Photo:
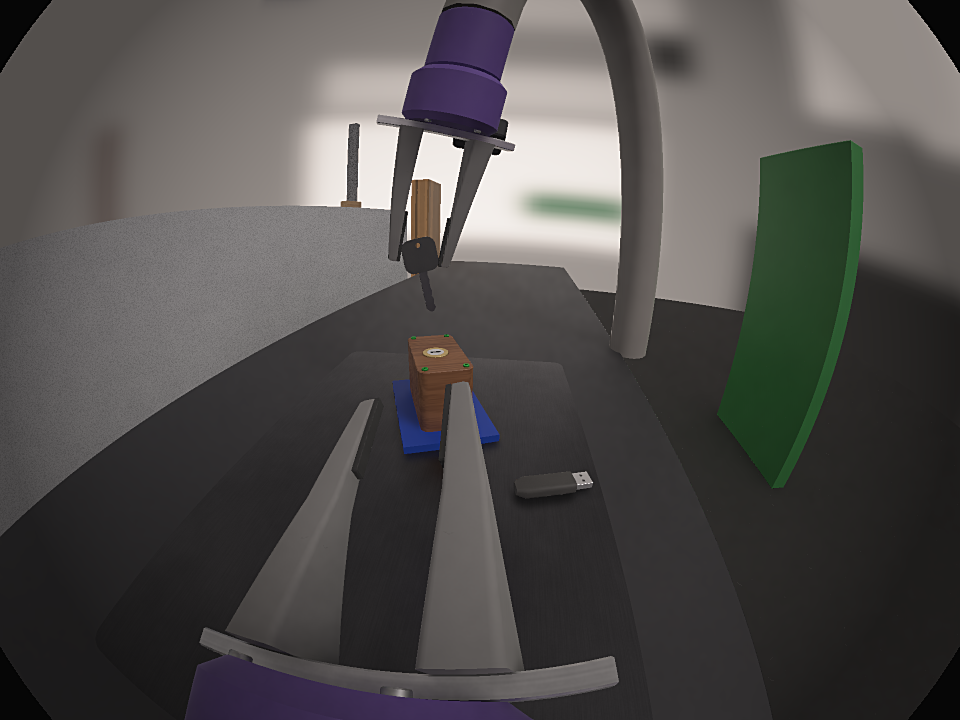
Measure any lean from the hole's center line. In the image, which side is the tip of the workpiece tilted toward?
Right
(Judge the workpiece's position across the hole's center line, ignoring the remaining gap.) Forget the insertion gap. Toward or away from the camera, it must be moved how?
Toward the camera
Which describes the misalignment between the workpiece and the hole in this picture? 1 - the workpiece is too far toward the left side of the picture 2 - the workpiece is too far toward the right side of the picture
1
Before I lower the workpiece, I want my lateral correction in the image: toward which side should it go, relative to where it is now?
The right.
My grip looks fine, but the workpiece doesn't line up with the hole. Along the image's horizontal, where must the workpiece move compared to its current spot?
To the right of it.
